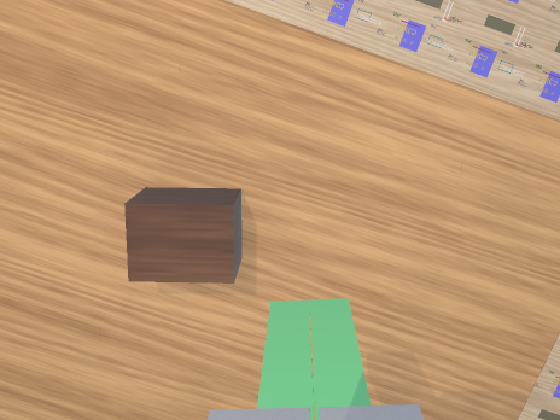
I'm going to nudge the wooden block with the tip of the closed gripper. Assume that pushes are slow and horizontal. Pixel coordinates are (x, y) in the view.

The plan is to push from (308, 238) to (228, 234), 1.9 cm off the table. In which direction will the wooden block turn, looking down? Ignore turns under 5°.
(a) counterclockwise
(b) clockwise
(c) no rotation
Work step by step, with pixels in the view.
In the view, it goes mostly left.
The center of mass is at (187, 232).
The push's line passes through the center of mass.
Pushing left, through the center of mass, slides it with almost no turn.
Answer: c
